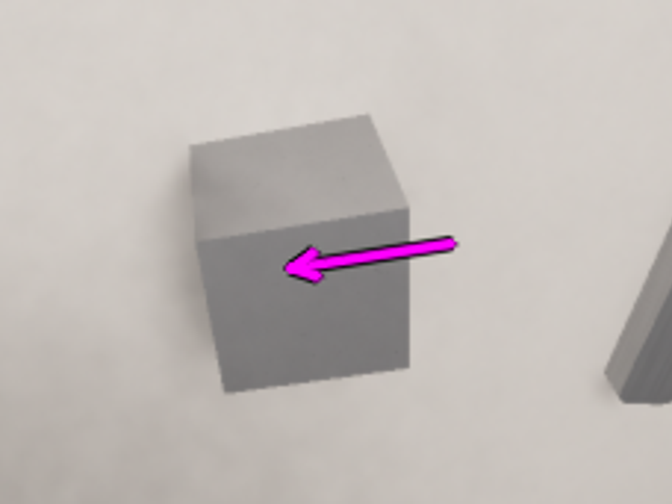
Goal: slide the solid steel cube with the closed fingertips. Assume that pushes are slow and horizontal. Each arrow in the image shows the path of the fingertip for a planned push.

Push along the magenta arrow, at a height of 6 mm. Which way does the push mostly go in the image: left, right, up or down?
left

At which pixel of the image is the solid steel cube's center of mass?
(296, 254)

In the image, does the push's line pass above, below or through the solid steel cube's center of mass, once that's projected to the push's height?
Below it

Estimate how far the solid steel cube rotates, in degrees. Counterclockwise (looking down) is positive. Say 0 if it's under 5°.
-46
